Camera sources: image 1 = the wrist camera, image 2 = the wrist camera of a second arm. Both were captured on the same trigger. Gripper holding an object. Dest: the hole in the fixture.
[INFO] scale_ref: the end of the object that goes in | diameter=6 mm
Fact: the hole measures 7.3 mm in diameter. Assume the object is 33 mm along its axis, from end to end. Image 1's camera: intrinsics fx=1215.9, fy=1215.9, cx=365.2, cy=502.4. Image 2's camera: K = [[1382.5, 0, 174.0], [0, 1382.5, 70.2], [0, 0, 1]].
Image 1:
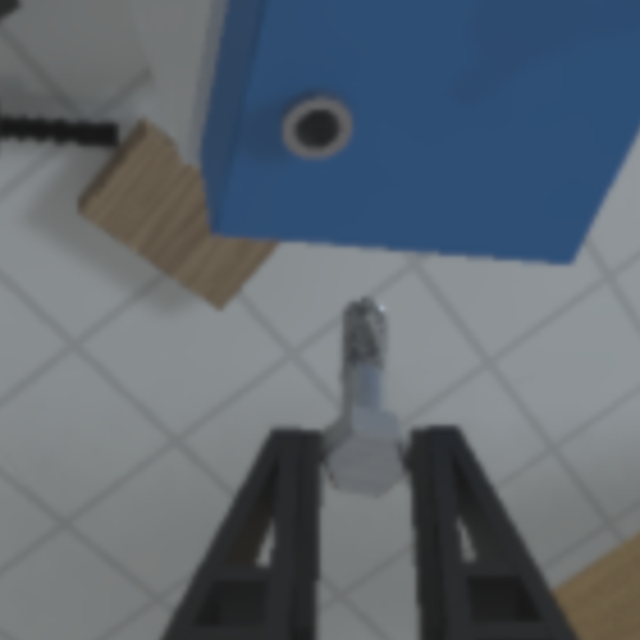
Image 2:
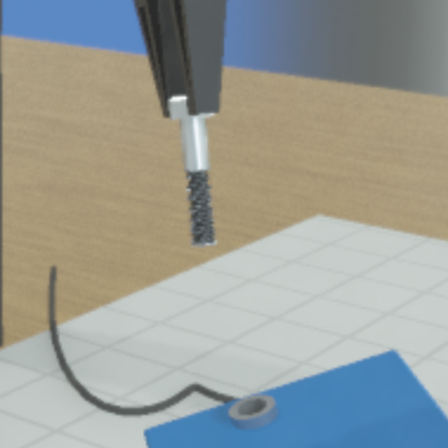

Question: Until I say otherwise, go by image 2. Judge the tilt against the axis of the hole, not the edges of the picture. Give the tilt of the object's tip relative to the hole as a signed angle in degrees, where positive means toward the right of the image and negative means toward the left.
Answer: -10.4°
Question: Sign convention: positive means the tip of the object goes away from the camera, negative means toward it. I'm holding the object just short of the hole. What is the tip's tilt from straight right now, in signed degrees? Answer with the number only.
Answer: -13.7
